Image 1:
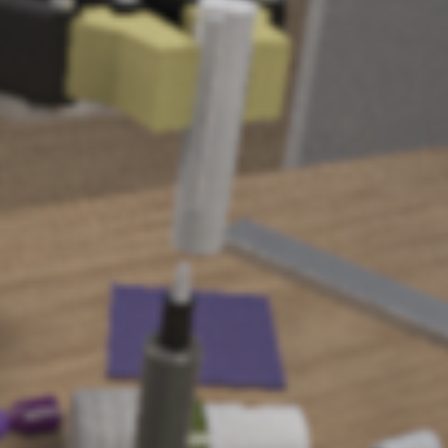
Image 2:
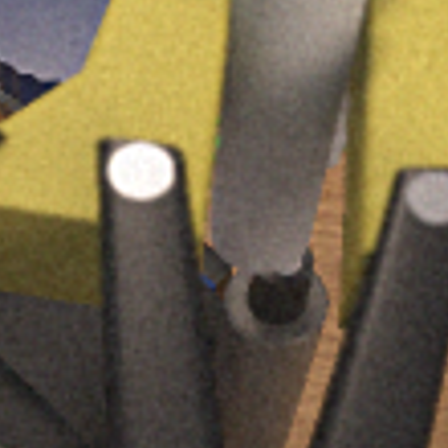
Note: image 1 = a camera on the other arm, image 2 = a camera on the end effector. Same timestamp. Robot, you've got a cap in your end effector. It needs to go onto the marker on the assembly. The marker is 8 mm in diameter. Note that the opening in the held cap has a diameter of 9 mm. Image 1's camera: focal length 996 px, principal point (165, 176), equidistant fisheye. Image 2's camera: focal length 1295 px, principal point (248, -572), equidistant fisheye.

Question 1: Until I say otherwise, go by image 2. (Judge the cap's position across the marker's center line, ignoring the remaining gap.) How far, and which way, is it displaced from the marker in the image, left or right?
3.6 mm left
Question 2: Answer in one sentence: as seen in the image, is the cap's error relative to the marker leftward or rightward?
Its error is leftward.
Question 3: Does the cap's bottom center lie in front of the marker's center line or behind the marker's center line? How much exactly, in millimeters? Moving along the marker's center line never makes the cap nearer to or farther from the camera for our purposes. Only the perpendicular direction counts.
In front, 2.4 mm
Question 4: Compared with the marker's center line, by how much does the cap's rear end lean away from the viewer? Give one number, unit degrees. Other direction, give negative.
0.1
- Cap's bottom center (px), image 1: (196, 243)
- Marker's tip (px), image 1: (184, 265)
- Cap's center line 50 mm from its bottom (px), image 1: (225, 26)
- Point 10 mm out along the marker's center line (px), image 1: (189, 225)
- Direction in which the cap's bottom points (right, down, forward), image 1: [-0.11, 0.90, 0.42]
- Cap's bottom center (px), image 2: (260, 230)
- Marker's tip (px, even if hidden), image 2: (291, 232)
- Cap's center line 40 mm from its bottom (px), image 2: (291, 39)
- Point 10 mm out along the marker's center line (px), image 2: (299, 194)
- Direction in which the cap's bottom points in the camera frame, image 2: [-0.06, 0.88, 0.48]
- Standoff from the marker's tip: 4.0 mm
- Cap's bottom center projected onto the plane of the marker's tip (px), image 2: (257, 244)
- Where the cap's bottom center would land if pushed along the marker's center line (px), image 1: (194, 258)
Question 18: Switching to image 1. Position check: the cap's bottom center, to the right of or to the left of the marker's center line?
Right
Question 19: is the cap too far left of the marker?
no
